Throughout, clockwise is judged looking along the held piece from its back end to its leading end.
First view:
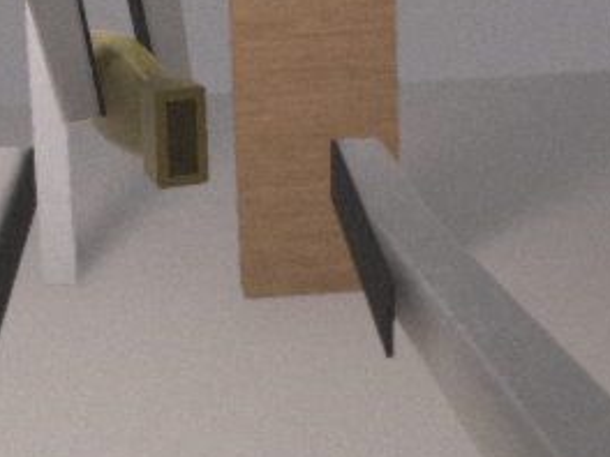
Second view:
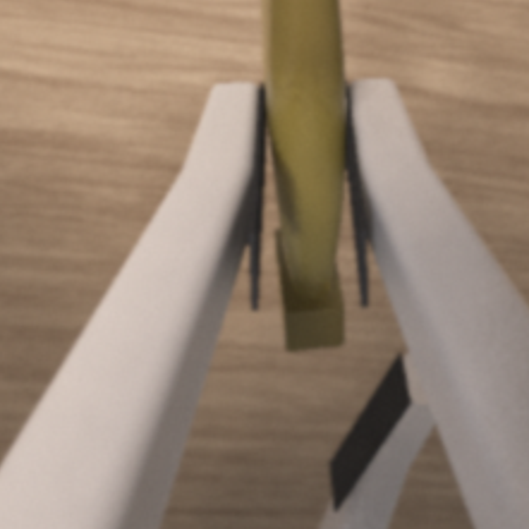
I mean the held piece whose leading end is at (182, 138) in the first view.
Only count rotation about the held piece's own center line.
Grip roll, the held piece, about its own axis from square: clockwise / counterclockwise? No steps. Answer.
counterclockwise
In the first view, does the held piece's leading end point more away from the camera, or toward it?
toward
